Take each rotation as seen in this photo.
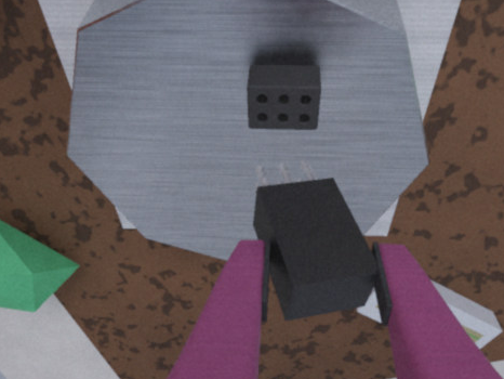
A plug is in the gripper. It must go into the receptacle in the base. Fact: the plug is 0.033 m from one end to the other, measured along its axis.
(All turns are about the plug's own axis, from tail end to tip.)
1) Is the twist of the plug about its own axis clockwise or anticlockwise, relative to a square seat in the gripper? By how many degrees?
6° clockwise
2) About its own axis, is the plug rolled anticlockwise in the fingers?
No
